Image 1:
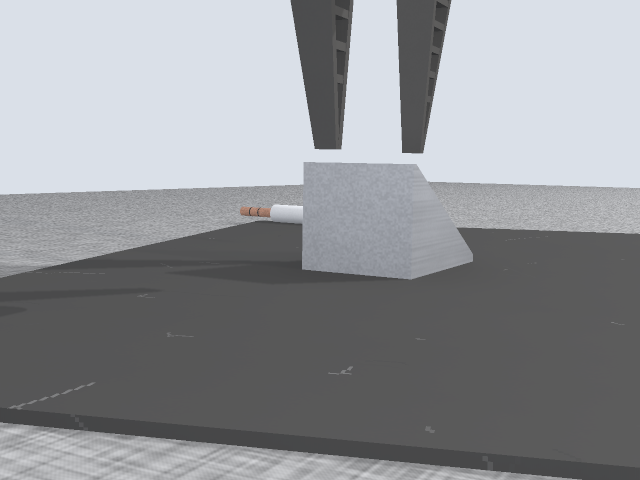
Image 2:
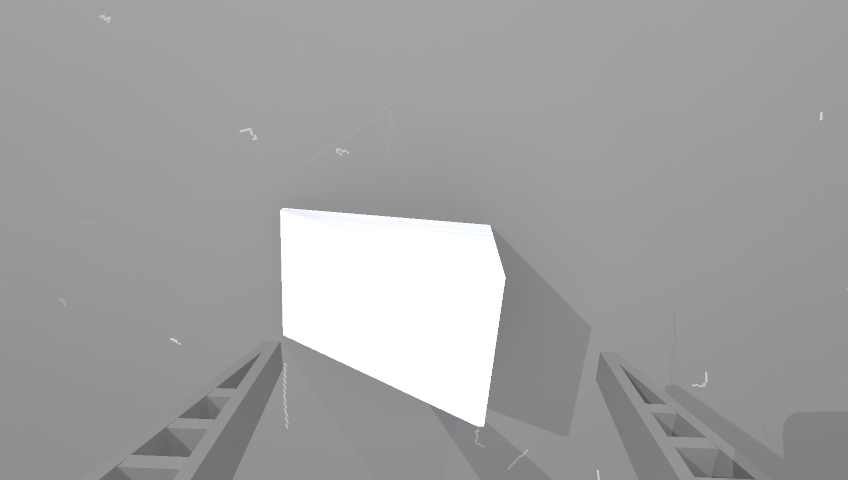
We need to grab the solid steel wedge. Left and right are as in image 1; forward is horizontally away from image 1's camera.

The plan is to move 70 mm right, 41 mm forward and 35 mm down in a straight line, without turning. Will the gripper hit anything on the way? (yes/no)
yes
